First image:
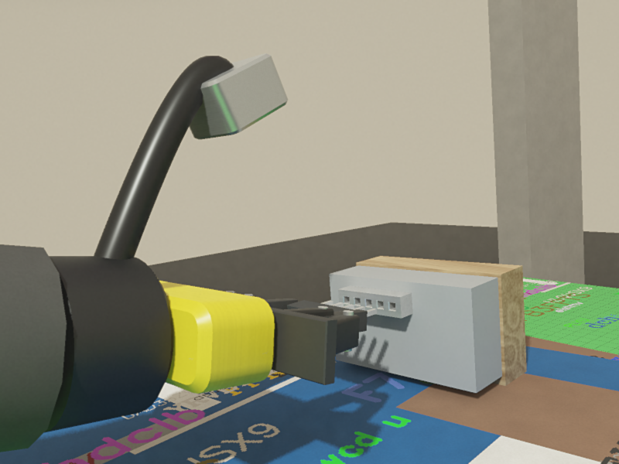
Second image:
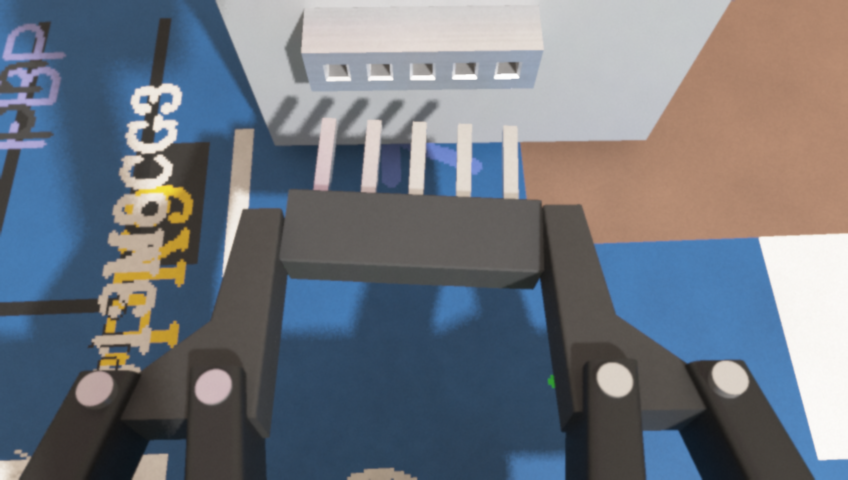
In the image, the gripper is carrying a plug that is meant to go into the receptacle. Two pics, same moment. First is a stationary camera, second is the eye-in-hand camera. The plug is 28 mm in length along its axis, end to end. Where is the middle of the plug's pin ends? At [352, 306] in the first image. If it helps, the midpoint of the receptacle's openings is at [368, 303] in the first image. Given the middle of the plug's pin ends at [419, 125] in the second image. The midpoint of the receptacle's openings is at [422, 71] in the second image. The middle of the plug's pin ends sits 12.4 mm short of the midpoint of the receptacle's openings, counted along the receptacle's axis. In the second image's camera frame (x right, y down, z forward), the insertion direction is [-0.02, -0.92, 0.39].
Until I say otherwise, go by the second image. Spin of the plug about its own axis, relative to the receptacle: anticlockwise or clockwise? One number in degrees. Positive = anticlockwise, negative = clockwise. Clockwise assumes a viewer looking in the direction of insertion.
0

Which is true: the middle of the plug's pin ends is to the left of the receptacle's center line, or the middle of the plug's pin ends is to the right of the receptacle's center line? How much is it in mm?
1 mm left

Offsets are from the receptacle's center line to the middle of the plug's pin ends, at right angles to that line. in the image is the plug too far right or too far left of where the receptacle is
too far left

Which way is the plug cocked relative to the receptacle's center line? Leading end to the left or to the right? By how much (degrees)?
4° right

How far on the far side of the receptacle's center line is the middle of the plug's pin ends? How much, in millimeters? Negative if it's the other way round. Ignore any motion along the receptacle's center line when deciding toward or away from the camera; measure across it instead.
-1

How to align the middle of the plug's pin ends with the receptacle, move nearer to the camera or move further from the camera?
further

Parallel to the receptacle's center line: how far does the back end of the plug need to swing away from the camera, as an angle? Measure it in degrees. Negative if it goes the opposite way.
0
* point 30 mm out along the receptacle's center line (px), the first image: [331, 316]
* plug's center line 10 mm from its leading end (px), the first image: [339, 310]
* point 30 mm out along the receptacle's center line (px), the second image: [425, 217]
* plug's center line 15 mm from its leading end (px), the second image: [415, 201]
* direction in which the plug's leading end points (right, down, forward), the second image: [0.04, -0.92, 0.39]
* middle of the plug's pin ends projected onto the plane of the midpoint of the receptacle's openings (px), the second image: [418, 68]
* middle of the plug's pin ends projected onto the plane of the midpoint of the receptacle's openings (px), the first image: [367, 301]

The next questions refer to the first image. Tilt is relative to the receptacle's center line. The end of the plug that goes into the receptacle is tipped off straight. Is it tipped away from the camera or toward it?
toward

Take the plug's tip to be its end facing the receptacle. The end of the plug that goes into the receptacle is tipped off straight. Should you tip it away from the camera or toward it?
away
